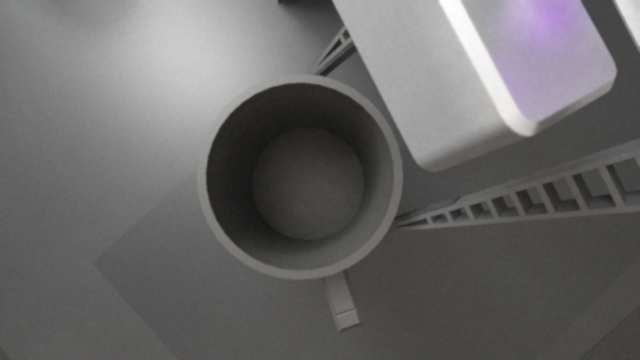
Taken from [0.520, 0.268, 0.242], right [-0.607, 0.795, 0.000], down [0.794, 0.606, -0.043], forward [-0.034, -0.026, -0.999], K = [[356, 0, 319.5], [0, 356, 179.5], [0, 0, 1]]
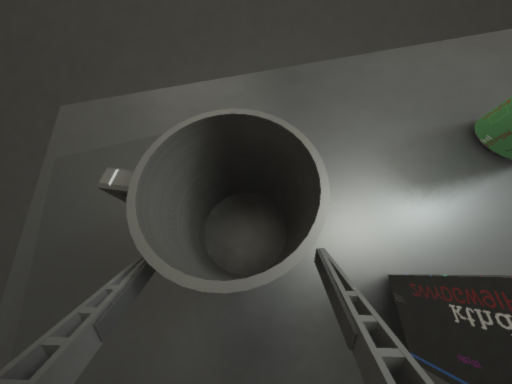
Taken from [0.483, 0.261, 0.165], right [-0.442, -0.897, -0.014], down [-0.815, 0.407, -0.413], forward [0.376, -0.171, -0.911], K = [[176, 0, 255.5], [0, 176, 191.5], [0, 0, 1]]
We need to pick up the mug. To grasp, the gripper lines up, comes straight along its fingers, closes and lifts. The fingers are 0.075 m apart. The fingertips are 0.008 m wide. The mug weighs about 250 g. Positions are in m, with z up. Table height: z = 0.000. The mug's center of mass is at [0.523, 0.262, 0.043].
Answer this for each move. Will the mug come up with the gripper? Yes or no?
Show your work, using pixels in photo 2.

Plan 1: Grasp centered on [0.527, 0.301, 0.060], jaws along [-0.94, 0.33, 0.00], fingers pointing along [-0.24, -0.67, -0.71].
Open fingertips: [171, 175] and [159, 302]
Their height above the table: 0.060 m
Way in: clear.
The fingers overlap it by 0.034 m from their tips.
Width at the pads: 0.011 m
Once gripped, the pads press on it head-on.
Weight: about 250 g
Center of mass: [232, 216]
The pads can hold that.
Answer: Yes
